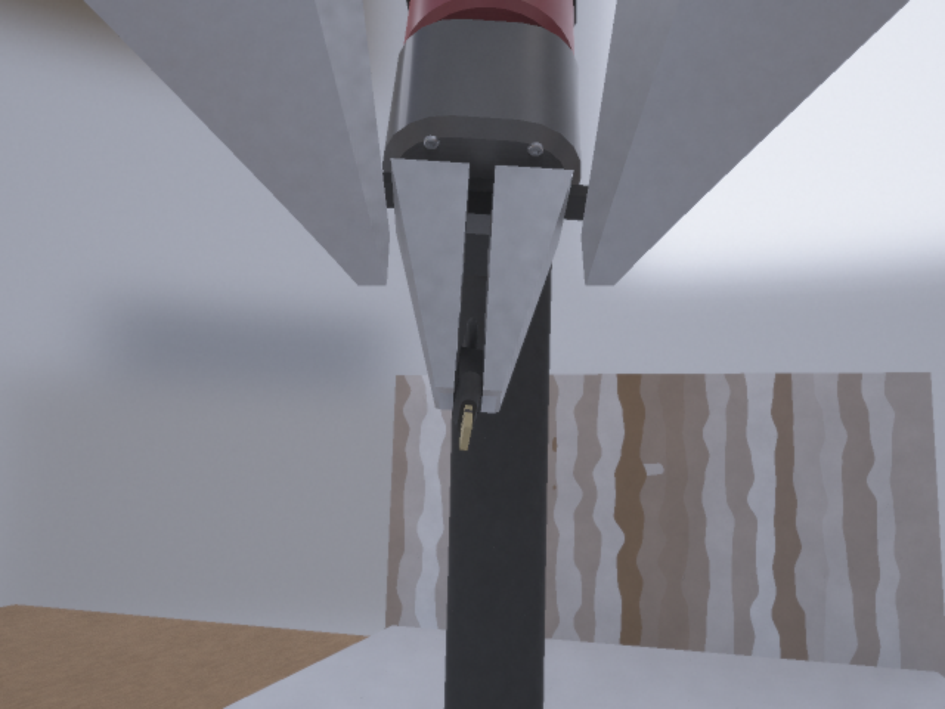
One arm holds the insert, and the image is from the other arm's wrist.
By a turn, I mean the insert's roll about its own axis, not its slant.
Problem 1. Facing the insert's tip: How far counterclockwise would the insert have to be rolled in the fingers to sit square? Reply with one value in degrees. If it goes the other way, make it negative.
7
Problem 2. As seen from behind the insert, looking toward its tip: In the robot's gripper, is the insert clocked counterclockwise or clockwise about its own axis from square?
counterclockwise
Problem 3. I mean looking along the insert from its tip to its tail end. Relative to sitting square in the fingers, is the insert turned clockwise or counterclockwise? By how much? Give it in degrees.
7 deg clockwise
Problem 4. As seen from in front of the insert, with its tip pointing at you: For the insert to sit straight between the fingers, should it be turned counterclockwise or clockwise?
counterclockwise
